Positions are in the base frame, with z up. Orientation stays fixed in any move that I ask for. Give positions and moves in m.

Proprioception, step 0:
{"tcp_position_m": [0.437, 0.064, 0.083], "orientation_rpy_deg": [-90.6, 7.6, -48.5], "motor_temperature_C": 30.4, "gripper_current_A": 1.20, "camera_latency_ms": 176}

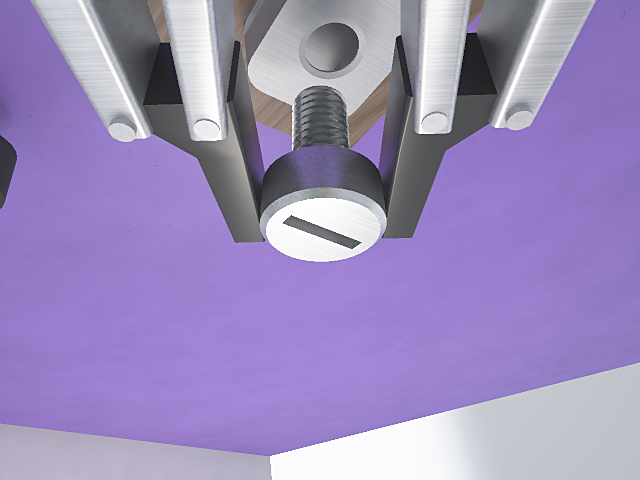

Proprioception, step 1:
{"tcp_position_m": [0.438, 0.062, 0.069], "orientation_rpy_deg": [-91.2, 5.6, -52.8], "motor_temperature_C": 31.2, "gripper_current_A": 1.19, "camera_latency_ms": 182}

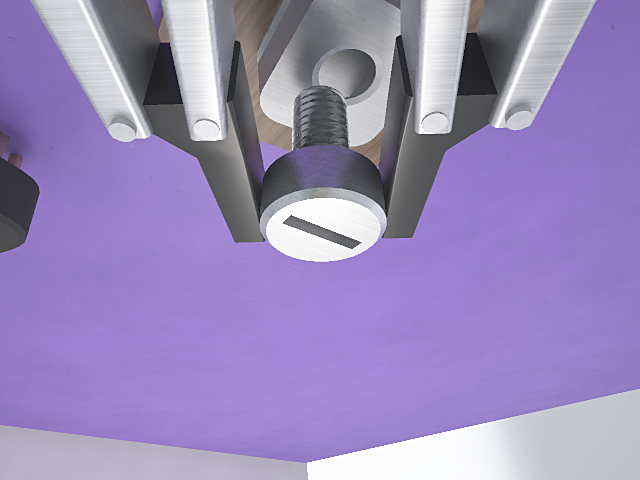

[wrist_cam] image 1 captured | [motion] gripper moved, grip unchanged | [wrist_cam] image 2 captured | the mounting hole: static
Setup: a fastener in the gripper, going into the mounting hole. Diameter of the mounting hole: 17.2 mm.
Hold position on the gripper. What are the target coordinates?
[0.438, 0.062, 0.069]
